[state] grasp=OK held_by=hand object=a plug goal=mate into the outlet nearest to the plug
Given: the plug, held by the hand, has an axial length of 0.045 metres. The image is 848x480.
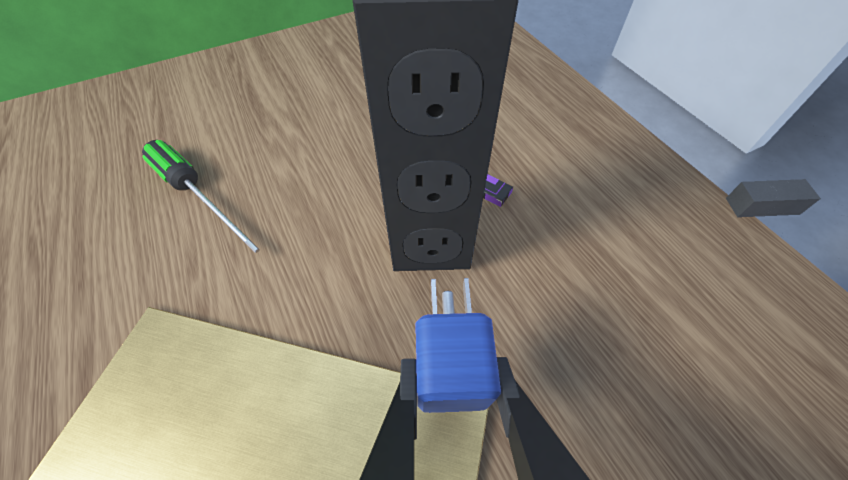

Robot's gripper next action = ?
Swing the plug's rear end 3° toward the camera, pivoting on its tip. Move the plug 4 mm left and 12 mm toward the camera. Then slide it straight in.
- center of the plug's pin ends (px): (448, 286)
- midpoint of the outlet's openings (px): (433, 189)
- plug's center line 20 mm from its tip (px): (451, 335)
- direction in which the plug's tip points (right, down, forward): [-0.04, -0.86, 0.51]
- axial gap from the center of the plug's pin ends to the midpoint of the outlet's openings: 42 mm
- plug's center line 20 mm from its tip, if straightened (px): (451, 334)
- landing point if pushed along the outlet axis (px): (442, 205)
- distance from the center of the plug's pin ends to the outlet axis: 12 mm
